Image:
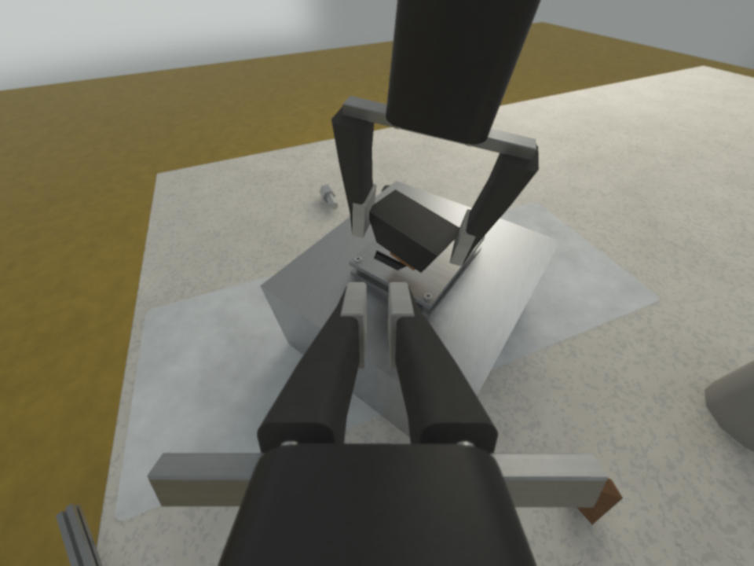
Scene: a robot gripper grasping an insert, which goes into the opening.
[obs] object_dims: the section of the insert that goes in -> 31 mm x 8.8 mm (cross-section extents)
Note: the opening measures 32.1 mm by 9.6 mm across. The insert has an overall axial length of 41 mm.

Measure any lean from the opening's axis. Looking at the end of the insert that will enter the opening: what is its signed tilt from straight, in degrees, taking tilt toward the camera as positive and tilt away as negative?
-5°
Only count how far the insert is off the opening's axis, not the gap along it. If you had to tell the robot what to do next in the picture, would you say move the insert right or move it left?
I'd say move it left.
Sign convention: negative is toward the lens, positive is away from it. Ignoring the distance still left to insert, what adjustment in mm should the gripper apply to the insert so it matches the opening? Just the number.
9.1
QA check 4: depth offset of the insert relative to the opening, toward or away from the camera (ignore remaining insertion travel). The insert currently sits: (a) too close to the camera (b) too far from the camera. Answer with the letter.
a
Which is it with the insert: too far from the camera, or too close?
Too close to the camera, 9.1 mm.
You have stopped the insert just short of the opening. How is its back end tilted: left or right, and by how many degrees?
Right, 7°
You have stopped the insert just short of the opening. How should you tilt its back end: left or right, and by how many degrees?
Left, 7°
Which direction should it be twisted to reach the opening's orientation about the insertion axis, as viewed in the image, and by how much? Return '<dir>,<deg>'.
counterclockwise,3
